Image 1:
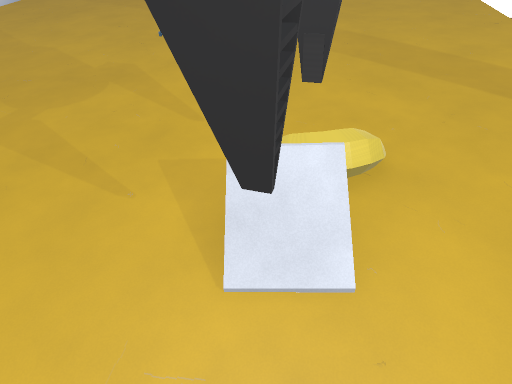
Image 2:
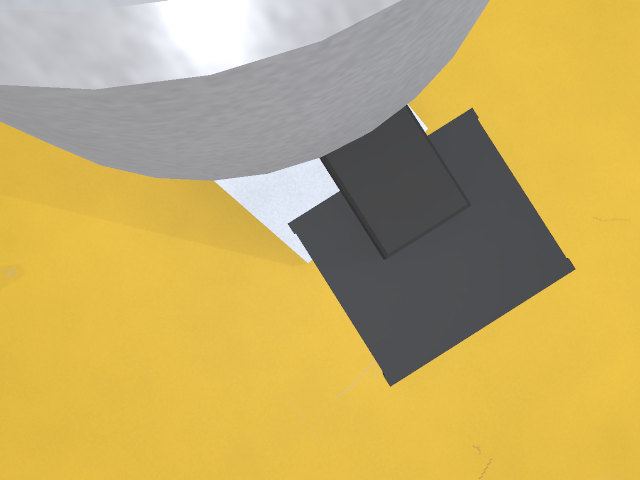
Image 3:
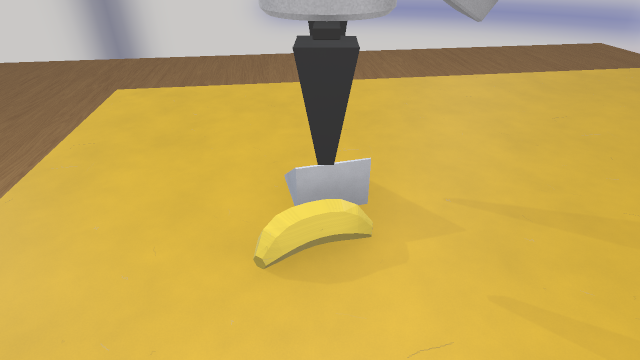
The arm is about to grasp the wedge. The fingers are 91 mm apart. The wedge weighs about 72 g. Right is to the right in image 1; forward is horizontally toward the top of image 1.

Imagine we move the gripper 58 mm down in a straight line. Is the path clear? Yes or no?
No
